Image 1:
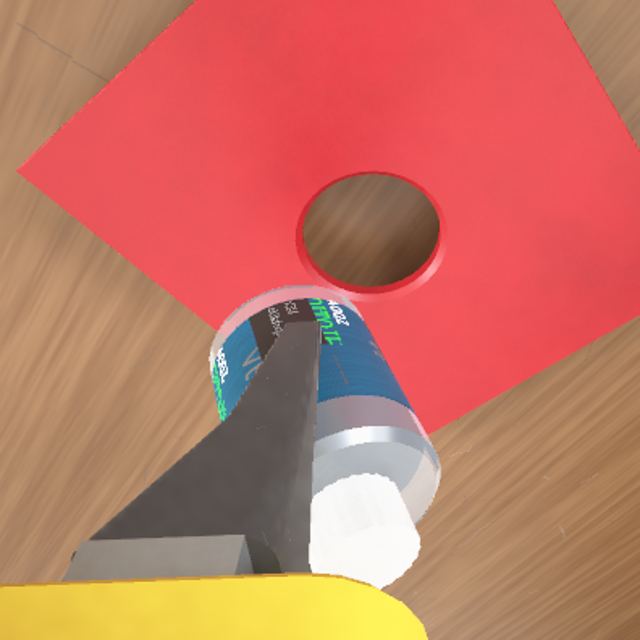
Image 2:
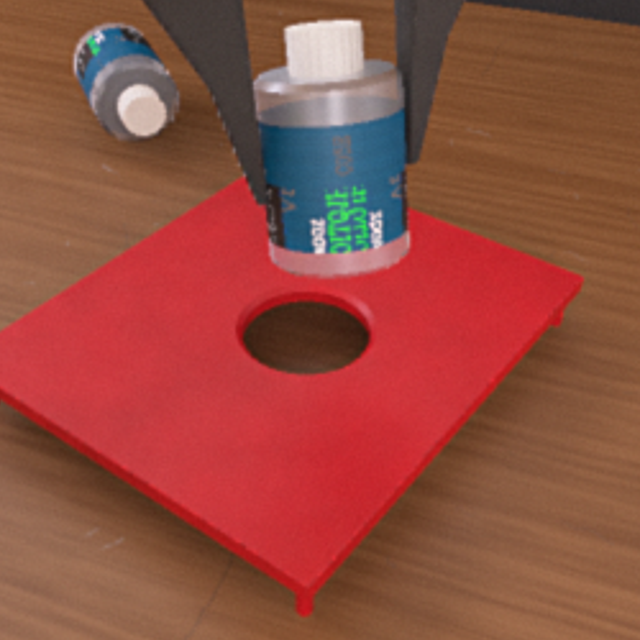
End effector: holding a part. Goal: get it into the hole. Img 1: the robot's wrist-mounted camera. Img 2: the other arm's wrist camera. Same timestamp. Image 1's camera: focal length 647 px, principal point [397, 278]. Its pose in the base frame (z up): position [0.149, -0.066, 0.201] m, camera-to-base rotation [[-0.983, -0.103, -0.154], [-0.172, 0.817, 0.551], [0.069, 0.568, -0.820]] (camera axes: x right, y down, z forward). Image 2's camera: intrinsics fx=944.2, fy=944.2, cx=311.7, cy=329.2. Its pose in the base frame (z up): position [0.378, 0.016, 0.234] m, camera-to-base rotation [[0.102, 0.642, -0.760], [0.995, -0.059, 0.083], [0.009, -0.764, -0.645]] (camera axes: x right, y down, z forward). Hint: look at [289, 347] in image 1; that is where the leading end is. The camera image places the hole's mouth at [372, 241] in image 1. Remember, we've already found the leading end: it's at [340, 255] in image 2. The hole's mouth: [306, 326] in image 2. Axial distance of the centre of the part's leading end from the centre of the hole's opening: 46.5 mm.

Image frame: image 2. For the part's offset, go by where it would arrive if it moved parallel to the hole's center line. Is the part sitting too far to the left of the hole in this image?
No
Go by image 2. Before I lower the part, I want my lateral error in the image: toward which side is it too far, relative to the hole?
The right.
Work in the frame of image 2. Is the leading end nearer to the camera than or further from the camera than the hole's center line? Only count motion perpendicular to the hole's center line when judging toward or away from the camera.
nearer
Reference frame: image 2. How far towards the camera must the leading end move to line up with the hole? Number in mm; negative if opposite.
-21.8
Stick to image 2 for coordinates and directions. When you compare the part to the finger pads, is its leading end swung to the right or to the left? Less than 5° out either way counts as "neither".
left
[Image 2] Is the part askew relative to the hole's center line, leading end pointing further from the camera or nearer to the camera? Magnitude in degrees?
16° nearer
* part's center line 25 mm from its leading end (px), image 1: [313, 411]
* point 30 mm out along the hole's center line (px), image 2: [306, 257]
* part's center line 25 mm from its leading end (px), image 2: [334, 174]
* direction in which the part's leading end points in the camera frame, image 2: [0.08, 0.91, 0.41]
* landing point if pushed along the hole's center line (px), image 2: [336, 369]
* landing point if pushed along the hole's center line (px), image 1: [299, 253]
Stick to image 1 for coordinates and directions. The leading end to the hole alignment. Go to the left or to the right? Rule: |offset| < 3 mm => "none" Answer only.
right
